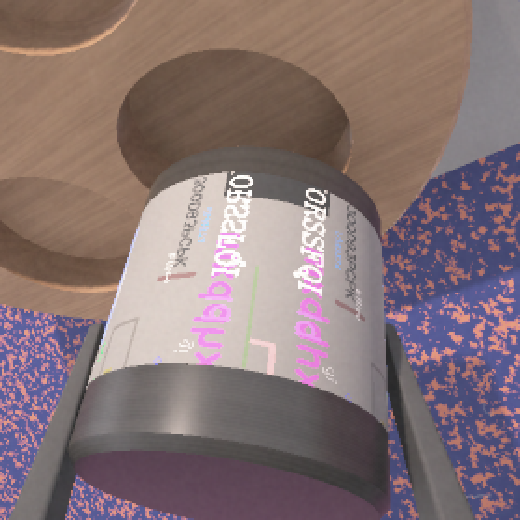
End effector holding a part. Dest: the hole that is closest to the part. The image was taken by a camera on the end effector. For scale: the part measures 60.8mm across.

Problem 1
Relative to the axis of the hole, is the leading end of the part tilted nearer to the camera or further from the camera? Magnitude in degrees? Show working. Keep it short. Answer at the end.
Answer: Leading end at [262, 221]
50 mm back along its center line: [234, 419]
If it were straight, that would be at [249, 417]
The difference has a component of 5.1 px further from the camera
At about 1.86 px/mm, that's 5.1 / 1.86 = 2.7 mm
Its rear end leans asin(2.7 / 50) = 3° that way, so its leading end points nearer to the camera
=> nearer, 3°
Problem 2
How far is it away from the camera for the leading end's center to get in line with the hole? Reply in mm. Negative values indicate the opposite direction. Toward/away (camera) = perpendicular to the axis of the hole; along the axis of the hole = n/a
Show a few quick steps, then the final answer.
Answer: Leading end at [262, 221], hole at [233, 148]
Gap along the axis ≈ 13.5 mm
Pushed straight in, it lands at [264, 183]
Its miss has a component of 31.8 px further from the camera
Scale that way ≈ 2.57 px/mm
Offset = 31.8 / 2.57 = 12.4 mm
=> -12.4
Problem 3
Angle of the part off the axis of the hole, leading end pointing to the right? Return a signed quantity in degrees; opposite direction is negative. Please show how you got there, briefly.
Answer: Leading end at [262, 221]
50 mm back along its center line: [234, 419]
If it were straight, that would be at [249, 417]
The difference has a component of 13.9 px to the left
At about 4.96 px/mm, that's 13.9 / 4.96 = 2.8 mm
Its rear end leans asin(2.8 / 50) = 3° that way, so its leading end points to the right
=> 3
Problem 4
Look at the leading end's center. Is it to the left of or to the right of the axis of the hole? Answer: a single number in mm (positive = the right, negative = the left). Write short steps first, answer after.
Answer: Leading end at [262, 221], hole at [233, 148]
Gap along the axis ≈ 13.5 mm
Pushed straight in, it lands at [264, 183]
Its miss has a component of 34.2 px to the right
Scale that way ≈ 3.68 px/mm
Offset = 34.2 / 3.68 = 9.3 mm
=> 9.3
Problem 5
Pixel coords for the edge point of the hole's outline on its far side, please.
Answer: [228, 221]
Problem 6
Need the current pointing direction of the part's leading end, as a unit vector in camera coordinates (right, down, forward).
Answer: [0.14, -0.74, 0.66]
